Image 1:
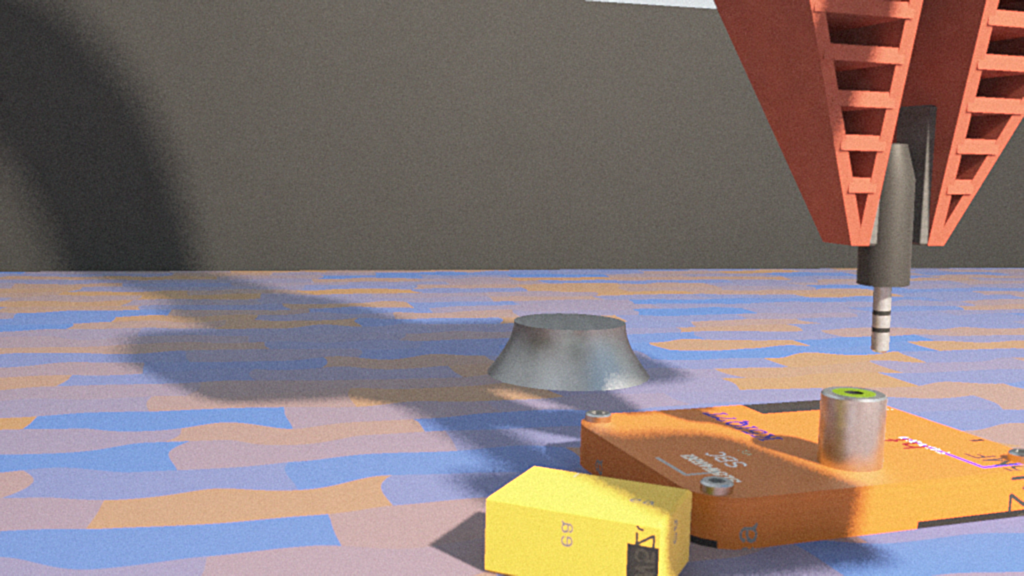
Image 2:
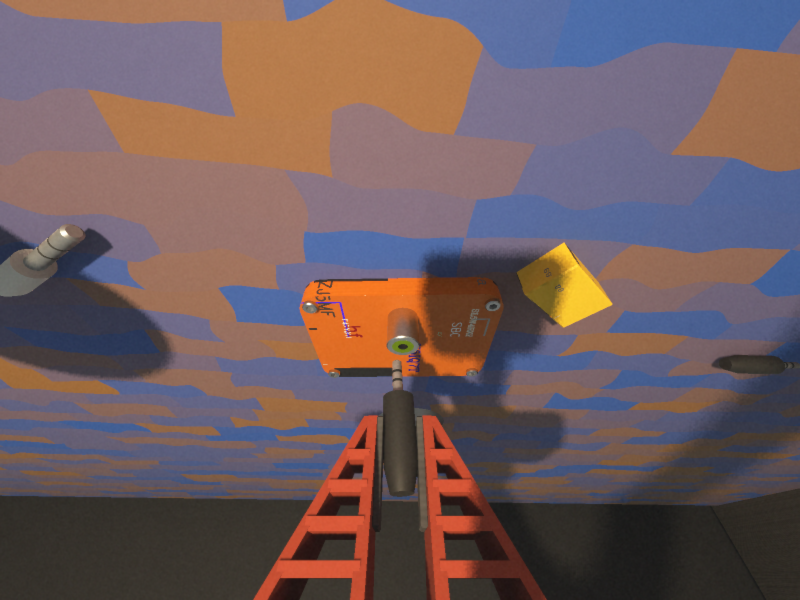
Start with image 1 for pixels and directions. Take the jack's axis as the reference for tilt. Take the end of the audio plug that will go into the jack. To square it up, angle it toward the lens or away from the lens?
Toward the lens

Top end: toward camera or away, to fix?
away

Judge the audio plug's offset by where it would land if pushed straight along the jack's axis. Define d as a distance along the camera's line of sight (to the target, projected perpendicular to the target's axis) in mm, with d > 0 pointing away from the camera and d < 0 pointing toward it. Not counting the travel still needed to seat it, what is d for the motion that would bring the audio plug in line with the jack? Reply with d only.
2

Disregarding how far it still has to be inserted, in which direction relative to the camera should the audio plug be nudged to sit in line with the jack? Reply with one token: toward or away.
away

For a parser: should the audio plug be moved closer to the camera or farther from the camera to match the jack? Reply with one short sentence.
It should be moved farther from the camera.

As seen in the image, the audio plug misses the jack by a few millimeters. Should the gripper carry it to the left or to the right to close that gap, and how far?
To the left, 4 mm
